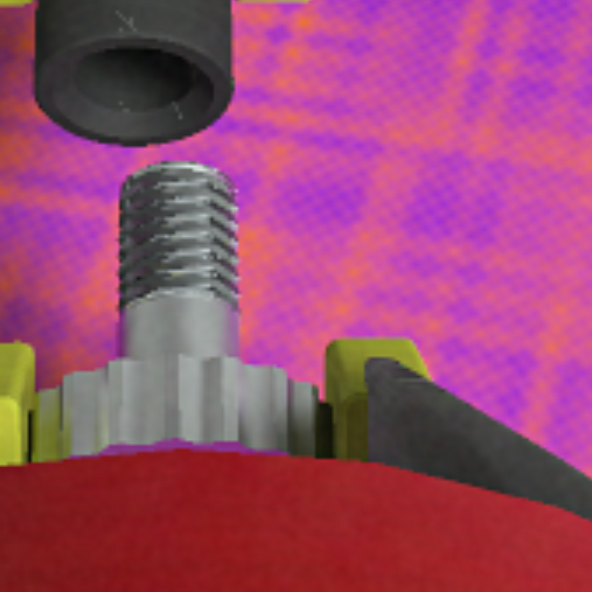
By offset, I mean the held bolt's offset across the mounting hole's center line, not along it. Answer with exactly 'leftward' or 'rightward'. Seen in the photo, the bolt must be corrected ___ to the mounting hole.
leftward
